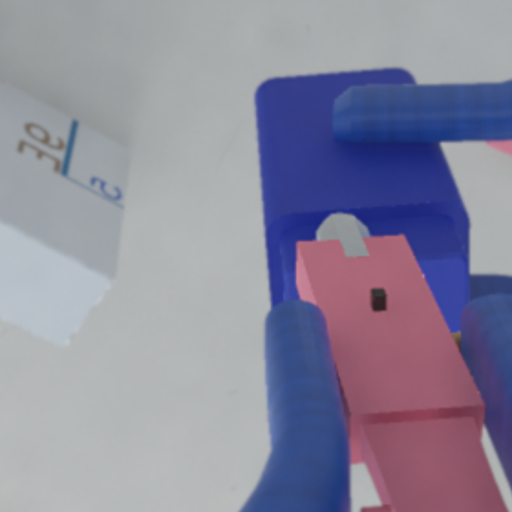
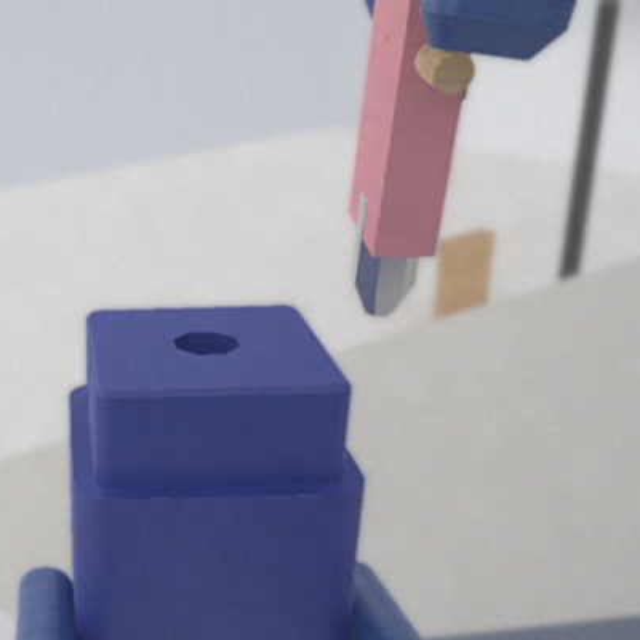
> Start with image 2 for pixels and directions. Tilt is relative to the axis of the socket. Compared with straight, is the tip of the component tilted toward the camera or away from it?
The tip is tilted 5° away from the camera.

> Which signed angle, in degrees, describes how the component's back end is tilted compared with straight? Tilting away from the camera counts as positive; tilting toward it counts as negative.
-5°

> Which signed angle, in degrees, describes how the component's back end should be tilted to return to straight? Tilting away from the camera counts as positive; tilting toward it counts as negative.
+5°

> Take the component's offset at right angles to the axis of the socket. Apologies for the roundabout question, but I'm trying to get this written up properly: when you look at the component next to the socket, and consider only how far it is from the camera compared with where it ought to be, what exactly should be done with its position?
Move it closer to the camera

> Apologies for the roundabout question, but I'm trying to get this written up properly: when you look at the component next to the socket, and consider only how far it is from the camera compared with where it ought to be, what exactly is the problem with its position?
It's too far from the camera

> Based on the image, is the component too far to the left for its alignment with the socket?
No

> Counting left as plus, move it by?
12.3 mm

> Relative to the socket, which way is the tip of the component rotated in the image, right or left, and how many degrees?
Left, 2 degrees
